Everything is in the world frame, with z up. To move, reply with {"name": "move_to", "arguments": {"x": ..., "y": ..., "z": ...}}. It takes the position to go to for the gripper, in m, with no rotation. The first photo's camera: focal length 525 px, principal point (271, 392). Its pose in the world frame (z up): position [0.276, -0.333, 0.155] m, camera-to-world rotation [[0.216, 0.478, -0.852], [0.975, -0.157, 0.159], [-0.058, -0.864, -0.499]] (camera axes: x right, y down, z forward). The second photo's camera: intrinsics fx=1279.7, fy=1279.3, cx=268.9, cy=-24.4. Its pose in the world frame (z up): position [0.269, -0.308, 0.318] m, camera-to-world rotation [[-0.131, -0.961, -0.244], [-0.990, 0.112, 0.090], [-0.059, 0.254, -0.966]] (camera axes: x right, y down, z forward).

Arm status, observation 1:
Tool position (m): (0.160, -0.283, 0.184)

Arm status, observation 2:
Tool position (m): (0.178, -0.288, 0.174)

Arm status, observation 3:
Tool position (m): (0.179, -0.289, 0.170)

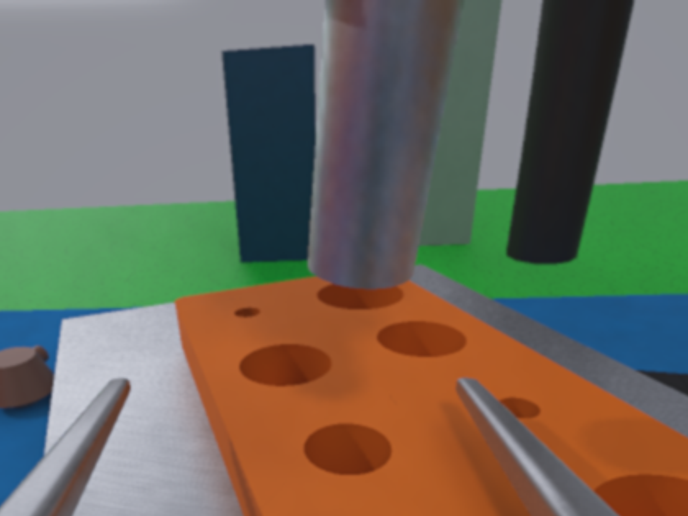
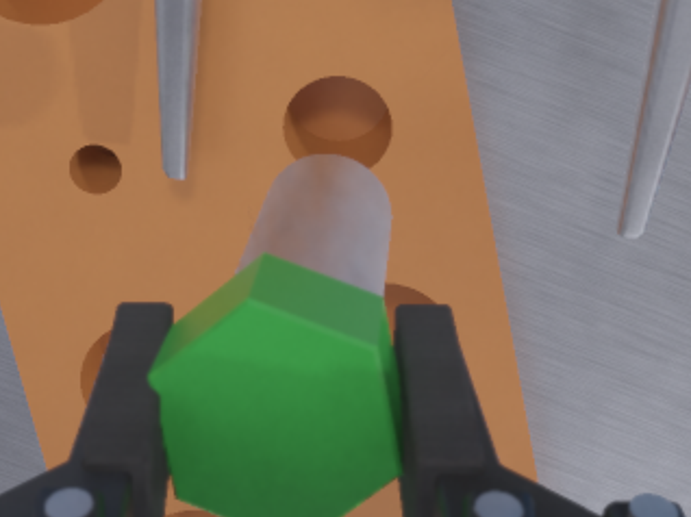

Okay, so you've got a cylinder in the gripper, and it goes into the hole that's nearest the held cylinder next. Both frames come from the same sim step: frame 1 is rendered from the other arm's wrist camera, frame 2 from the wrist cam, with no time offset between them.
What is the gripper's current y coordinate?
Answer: -0.289 m
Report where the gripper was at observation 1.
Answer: (0.160, -0.283, 0.184)
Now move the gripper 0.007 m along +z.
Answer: {"name": "move_to", "arguments": {"x": 0.179, "y": -0.289, "z": 0.177}}
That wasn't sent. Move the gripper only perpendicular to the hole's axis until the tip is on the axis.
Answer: {"name": "move_to", "arguments": {"x": 0.176, "y": -0.290, "z": 0.170}}
